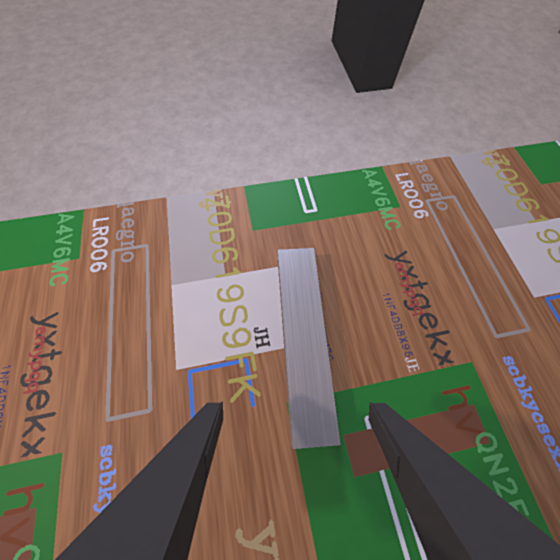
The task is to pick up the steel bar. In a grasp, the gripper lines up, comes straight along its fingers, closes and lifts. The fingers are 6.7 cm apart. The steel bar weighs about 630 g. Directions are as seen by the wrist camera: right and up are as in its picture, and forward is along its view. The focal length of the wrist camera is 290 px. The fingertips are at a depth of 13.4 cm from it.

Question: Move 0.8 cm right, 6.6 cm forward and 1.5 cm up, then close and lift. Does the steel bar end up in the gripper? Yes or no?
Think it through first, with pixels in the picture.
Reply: Open fingertips: (253, 345) and (350, 345)
Their height above the table: 1.6 cm
Way in: clear.
The fingers overlap it by 0.9 cm from their tips.
Width at the pads: 2.8 cm
Once gripped, the pads press on it head-on.
Weight: about 630 g
Center of mass: (303, 337)
The pads can hold that.
Answer: Yes

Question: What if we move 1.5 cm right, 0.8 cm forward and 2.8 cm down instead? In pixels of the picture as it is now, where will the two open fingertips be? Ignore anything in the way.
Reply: (257, 460) and (394, 460)

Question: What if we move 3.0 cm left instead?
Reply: (157, 410) and (303, 410)
